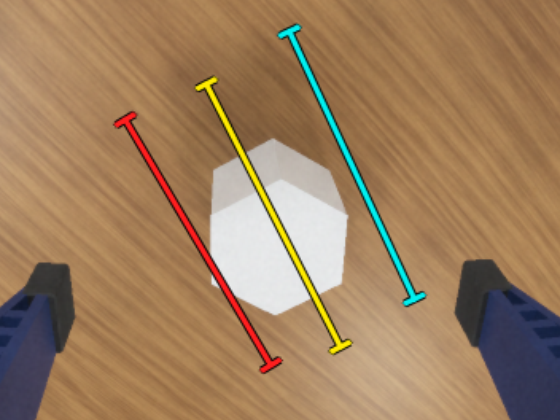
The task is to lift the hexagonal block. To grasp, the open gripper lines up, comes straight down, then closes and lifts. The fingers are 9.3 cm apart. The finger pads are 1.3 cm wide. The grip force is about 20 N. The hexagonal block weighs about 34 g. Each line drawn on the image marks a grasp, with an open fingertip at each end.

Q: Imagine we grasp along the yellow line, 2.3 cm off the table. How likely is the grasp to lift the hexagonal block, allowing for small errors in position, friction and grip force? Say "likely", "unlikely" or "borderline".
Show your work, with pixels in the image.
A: Open fingertips: [206, 83] and [340, 346]
Way in: clear.
The fingers overlap it by 1.0 cm from their tips.
Width at the pads: 3.6 cm
Once gripped, the pads press on it head-on.
Weight: about 34 g
Center of mass: [274, 224], 0.2 cm horizontally from the middle of where it's gripped
The pads can hold that.
Answer: likely
